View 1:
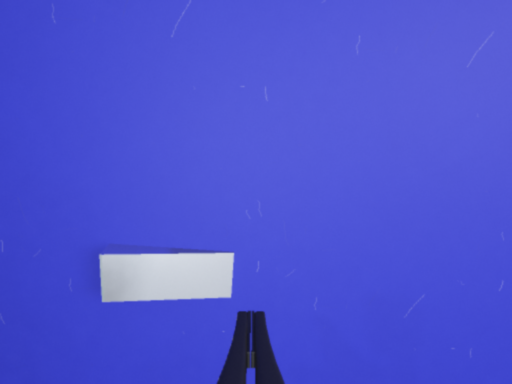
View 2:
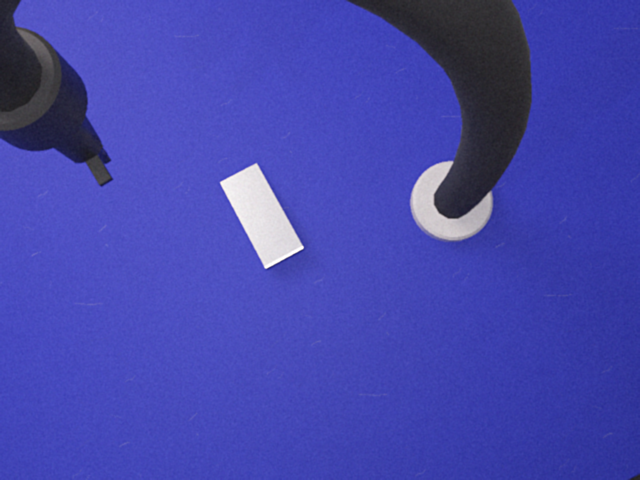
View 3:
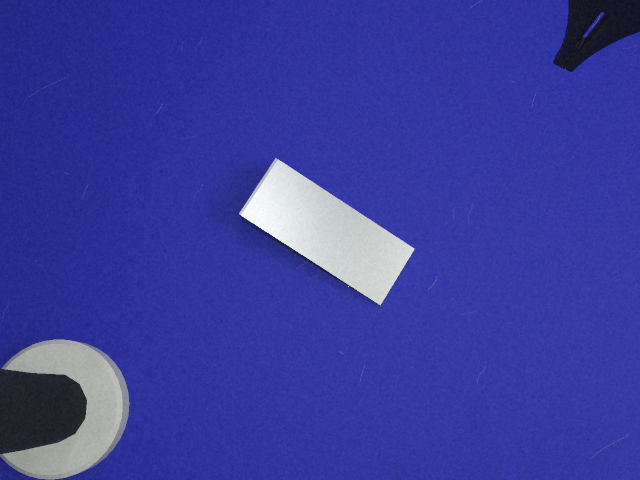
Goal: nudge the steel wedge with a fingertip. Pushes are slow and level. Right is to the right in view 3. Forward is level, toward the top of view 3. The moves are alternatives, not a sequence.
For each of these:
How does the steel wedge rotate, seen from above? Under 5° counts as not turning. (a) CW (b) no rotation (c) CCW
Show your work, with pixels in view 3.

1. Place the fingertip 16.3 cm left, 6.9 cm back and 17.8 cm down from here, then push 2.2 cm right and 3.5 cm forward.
Center of mass: [310, 222]
Path: [247, 268] to [279, 218]
Looking along the push, its line passes 1.9 cm left of the center of mass.
Pushing on the left turns it clockwise.
Answer: a

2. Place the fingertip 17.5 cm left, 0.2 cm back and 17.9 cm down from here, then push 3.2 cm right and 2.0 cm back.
Center of mass: [310, 222]
Path: [233, 173] to [278, 201]
The line of the push goes through the center of mass.
That leaves almost no lever to turn it.
Answer: b
